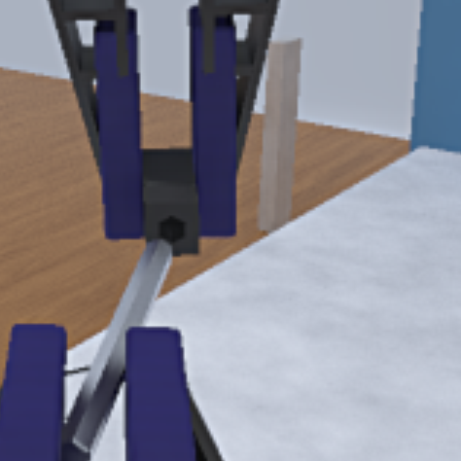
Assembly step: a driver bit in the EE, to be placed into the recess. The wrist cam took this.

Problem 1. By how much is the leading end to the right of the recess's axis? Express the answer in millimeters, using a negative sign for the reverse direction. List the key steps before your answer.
Leading end at [159, 251], recess at [172, 229]
Gap along the axis ≈ 4.5 mm
Pushed straight in, it lands at [159, 237]
Its miss has a component of 13.6 px to the left
Scale that way ≈ 6.53 px/mm
Offset = 13.6 / 6.53 = 2.1 mm
Final answer: -2.1
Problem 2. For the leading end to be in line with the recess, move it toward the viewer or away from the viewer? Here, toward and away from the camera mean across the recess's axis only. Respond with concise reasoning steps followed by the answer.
Leading end at [159, 251], recess at [172, 229]
Gap along the axis ≈ 4.5 mm
Pushed straight in, it lands at [159, 237]
Its miss has a component of 7.0 px away from the viewer
Scale that way ≈ 5.92 px/mm
Offset = 7.0 / 5.92 = 1.2 mm
Final answer: toward
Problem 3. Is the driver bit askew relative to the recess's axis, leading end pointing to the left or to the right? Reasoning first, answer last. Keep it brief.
Leading end at [159, 251]
30 mm back along its center line: [112, 360]
If it were straight, that would be at [166, 364]
The difference has a component of 53.0 px to the left
At about 8.07 px/mm, that's 53.0 / 8.07 = 6.6 mm
Its tail end leans asin(6.6 / 30) = 13° that way, so its leading end points to the right
Final answer: right
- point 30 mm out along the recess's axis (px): [180, 335]
